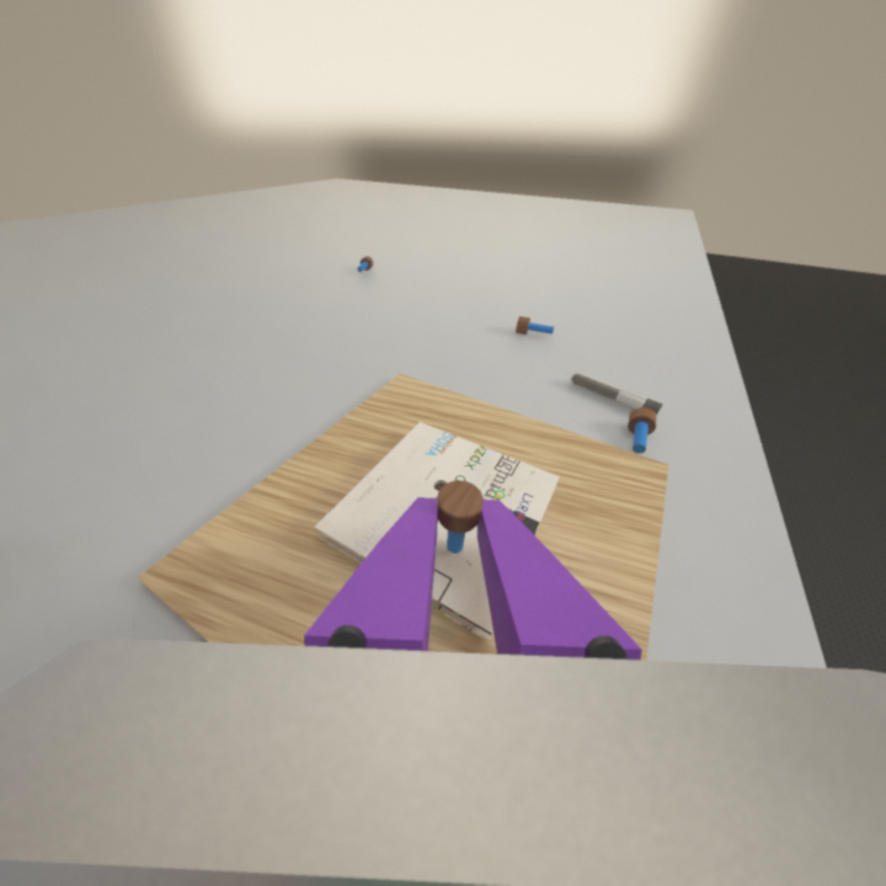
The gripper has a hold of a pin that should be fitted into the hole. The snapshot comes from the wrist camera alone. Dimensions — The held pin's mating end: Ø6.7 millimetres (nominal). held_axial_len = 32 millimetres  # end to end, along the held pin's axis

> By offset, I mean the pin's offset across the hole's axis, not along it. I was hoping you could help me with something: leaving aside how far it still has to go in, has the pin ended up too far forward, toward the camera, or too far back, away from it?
forward

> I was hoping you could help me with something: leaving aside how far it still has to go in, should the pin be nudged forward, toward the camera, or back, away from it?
back

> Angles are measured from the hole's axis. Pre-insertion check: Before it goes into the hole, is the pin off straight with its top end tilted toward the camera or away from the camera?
Its top end is tilted 3° toward the camera.

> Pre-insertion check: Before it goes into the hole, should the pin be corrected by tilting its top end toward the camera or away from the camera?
Its top end should be tilted 3° away from the camera.

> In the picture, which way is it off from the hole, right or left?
right
